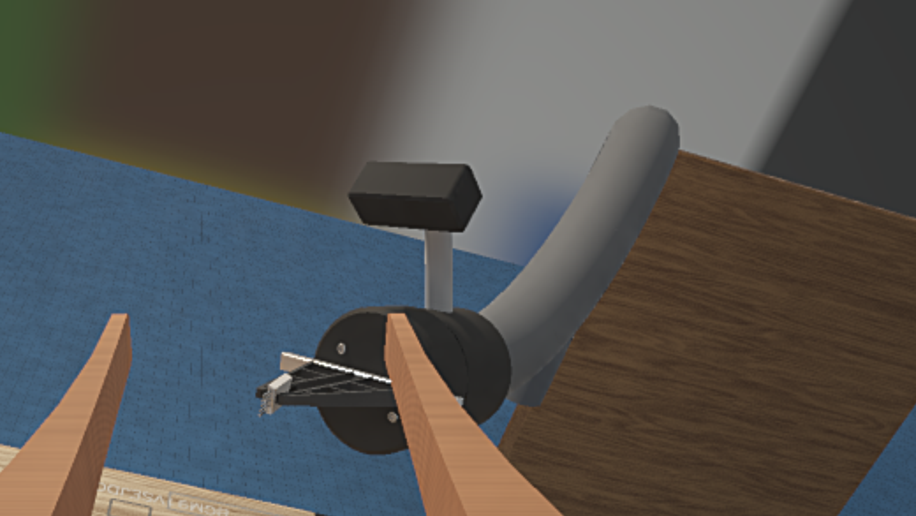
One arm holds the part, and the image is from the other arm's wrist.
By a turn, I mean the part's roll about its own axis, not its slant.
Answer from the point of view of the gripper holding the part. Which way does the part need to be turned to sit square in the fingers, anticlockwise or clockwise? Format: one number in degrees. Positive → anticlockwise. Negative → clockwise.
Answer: -18
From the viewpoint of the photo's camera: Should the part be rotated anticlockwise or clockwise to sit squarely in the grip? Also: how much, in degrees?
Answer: Anticlockwise, 18°
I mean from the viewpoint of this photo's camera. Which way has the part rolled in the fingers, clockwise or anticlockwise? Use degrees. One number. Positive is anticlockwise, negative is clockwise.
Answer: -18
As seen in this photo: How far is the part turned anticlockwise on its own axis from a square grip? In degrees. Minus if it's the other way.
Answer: -18
